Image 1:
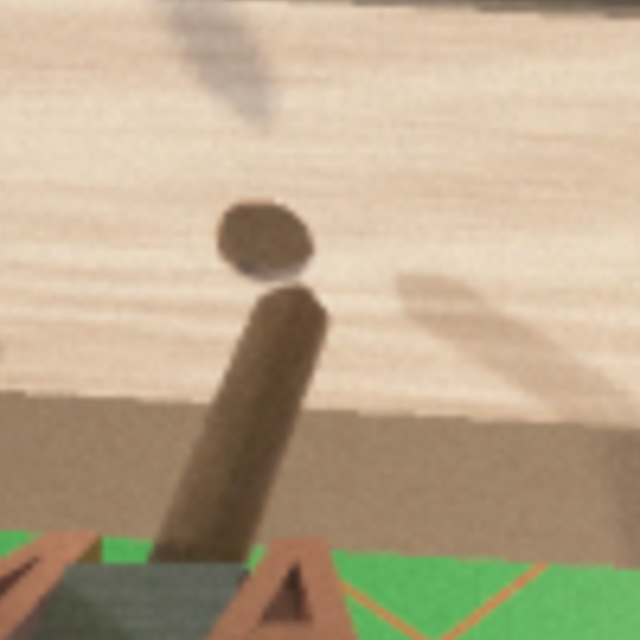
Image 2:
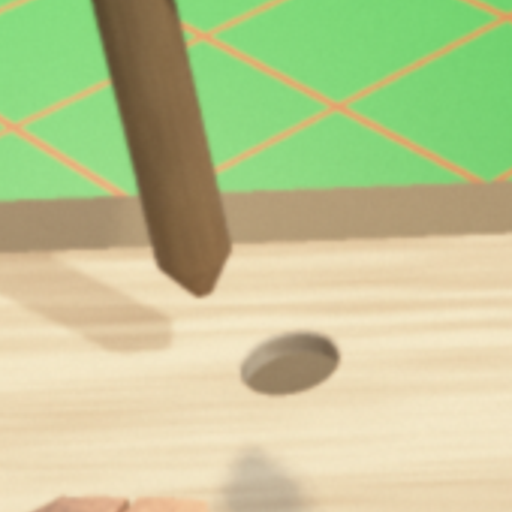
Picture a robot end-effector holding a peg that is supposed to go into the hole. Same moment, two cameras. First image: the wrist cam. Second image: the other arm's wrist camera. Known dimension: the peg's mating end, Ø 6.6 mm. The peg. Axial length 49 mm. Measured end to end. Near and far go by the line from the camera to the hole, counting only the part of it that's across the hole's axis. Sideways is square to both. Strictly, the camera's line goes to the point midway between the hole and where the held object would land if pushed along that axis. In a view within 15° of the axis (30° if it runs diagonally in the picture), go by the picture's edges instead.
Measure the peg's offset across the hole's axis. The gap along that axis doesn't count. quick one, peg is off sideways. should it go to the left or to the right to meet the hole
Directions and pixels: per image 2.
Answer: to the right

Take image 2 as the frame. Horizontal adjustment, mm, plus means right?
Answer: 6 mm

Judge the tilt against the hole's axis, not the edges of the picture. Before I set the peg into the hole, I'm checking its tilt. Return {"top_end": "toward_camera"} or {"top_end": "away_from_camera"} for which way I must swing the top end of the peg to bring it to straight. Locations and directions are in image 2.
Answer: {"top_end": "toward_camera"}

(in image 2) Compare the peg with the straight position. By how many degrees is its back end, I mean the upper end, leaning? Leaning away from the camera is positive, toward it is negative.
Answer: +2°
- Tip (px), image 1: [301, 291]
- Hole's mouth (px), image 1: [263, 243]
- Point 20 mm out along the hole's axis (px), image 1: [195, 378]
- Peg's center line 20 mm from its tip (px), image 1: [241, 448]
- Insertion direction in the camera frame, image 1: [0.05, -0.50, 0.86]
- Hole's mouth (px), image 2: [289, 362]
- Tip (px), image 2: [202, 291]
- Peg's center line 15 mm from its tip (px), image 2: [168, 147]
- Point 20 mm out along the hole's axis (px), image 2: [254, 178]
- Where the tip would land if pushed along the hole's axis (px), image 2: [220, 375]
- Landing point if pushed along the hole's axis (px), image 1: [327, 232]
